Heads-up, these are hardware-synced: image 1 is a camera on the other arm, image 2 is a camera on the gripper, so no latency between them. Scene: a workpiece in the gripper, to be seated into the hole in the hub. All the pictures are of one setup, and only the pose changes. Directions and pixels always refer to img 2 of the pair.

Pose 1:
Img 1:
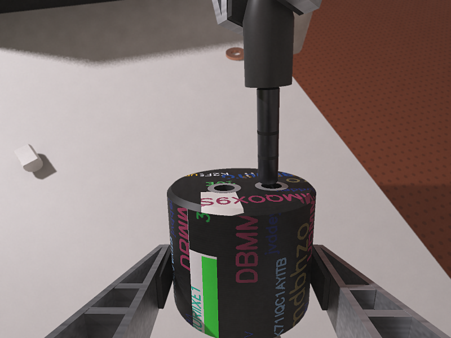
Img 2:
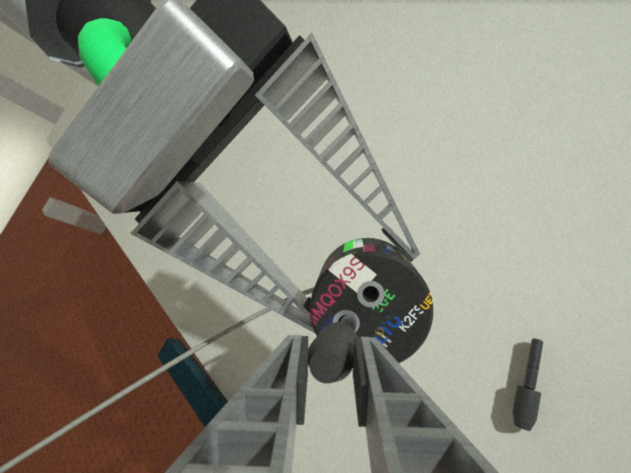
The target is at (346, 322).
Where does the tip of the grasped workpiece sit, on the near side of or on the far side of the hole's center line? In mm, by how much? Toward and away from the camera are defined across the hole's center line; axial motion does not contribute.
0.4 mm to the near side

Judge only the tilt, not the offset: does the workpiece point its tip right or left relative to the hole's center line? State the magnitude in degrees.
5.9 degrees right

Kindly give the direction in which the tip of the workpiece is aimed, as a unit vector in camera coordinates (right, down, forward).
[0.20, 0.03, 0.98]

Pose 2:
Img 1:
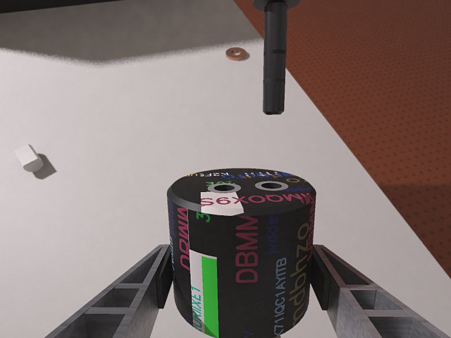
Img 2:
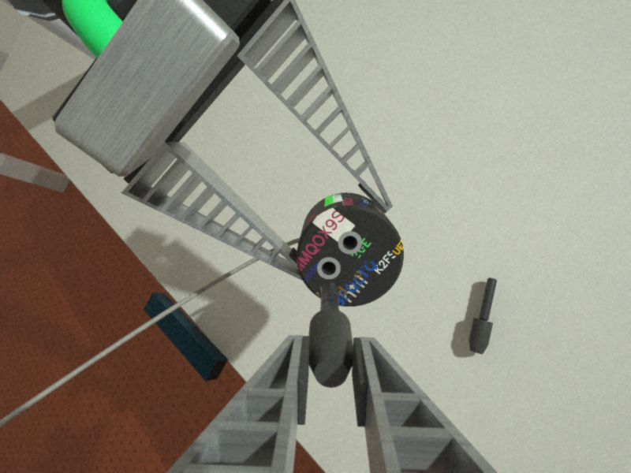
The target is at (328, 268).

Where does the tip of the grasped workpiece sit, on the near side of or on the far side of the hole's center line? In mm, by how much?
0.0 mm

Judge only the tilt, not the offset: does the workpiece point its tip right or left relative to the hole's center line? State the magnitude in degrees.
0.0 degrees

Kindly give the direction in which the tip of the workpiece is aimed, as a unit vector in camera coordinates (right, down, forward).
[0.03, -0.26, 0.96]

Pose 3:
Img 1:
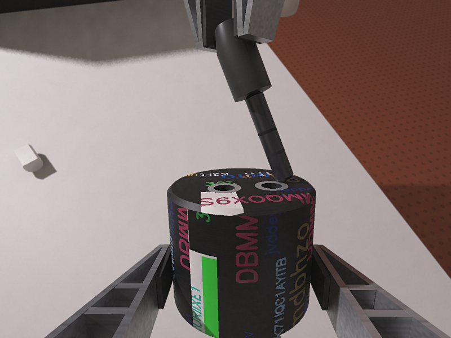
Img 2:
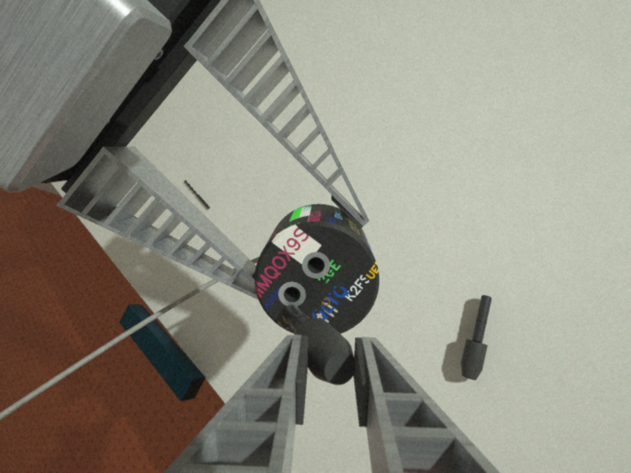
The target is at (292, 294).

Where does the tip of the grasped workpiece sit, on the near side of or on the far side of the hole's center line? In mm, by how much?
6.8 mm to the far side

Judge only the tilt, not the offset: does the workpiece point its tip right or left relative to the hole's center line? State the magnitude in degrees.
16.4 degrees left

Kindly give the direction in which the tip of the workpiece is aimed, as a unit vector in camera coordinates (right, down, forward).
[-0.30, -0.07, 0.95]

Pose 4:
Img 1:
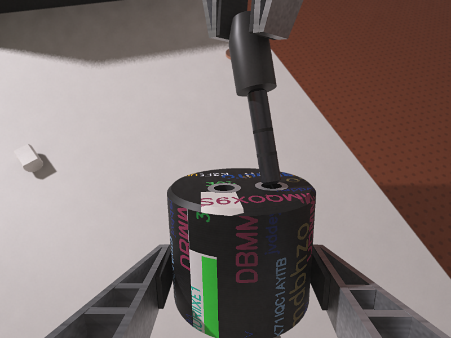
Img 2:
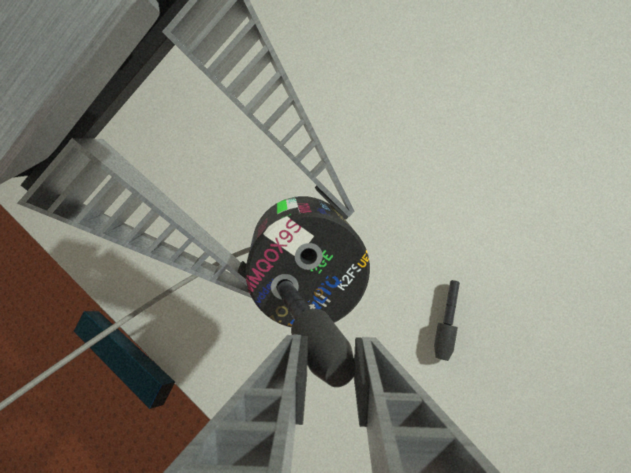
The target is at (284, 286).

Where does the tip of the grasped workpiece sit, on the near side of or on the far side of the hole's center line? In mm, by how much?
0.0 mm

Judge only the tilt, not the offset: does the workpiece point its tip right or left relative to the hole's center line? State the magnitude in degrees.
14.0 degrees left

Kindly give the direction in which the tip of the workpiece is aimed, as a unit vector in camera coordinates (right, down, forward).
[-0.34, -0.28, 0.90]

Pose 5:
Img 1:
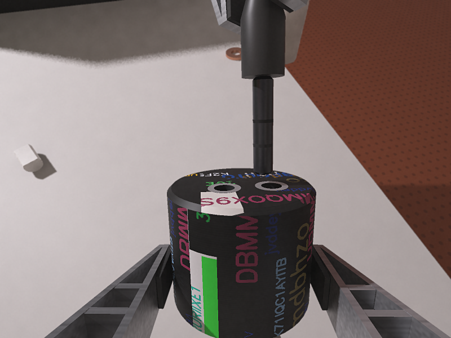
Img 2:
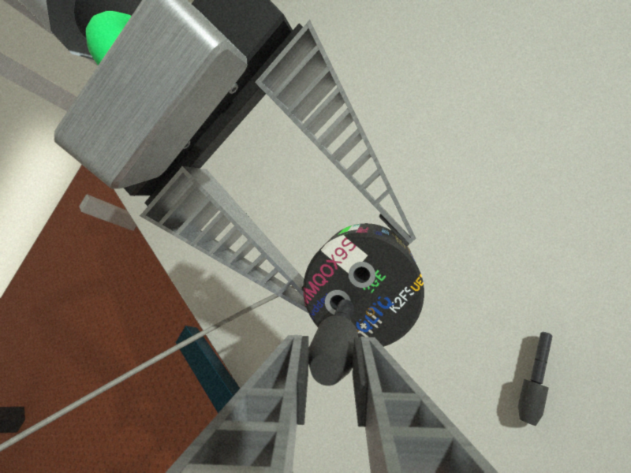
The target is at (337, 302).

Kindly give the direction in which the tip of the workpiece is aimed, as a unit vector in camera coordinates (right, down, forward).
[0.18, -0.11, 0.98]

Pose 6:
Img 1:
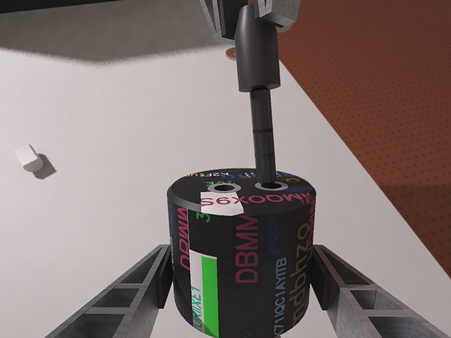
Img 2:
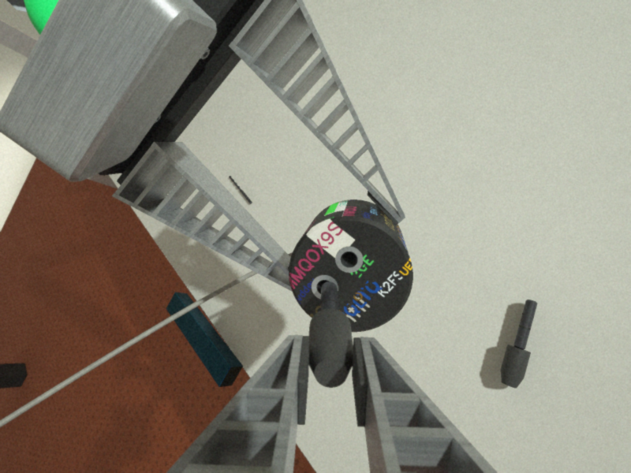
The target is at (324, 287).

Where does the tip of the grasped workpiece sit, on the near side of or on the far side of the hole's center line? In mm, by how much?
0.5 mm to the near side

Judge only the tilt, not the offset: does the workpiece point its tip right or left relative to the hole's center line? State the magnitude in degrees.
6.5 degrees left

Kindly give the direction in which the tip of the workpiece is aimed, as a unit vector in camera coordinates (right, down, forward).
[0.03, -0.26, 0.96]
